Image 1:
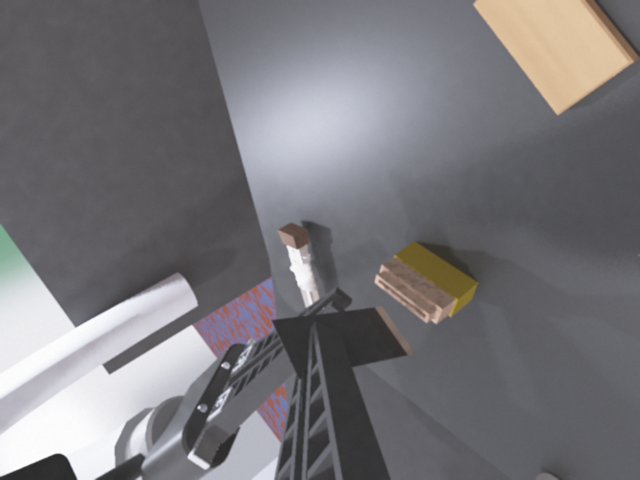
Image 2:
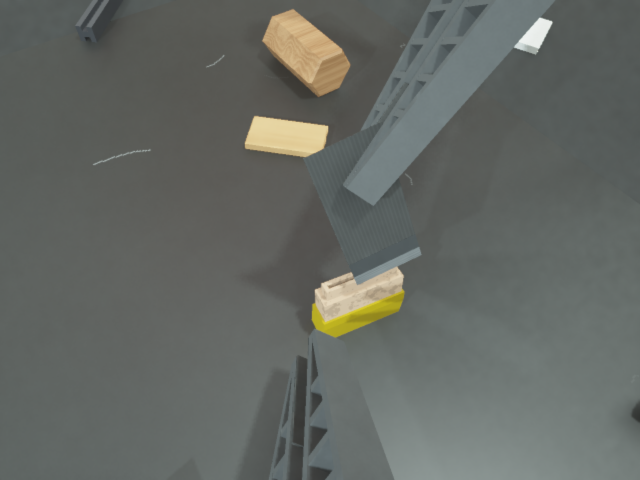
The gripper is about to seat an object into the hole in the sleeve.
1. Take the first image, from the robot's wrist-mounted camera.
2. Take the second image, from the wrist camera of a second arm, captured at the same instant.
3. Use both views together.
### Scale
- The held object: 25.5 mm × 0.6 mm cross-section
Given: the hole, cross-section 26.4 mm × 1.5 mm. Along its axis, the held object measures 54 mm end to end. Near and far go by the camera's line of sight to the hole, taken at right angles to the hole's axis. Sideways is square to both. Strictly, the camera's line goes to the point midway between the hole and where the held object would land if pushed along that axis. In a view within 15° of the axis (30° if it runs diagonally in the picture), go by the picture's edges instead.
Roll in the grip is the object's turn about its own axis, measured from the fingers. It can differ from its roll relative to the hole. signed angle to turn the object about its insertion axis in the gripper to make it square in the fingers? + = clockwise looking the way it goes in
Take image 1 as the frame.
-4.0°
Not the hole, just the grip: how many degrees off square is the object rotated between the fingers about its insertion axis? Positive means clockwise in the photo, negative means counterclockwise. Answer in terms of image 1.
4.0°
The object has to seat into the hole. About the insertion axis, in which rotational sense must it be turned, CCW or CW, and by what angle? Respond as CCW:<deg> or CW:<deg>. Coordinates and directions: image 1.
CCW:6.7
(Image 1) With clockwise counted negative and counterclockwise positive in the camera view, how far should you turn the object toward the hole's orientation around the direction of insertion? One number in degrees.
+6.7°
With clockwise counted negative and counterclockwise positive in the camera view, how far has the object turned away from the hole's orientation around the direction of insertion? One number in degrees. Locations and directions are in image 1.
-6.7°
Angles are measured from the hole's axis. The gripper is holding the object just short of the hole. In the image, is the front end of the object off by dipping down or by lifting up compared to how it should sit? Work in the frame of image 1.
down
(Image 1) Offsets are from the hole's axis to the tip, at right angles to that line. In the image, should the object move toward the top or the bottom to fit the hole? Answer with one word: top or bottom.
top
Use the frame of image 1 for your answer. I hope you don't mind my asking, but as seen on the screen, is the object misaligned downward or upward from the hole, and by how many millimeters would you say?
Downward, 10 mm
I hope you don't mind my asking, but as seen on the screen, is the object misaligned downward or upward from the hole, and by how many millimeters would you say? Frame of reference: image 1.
Downward, 10 mm
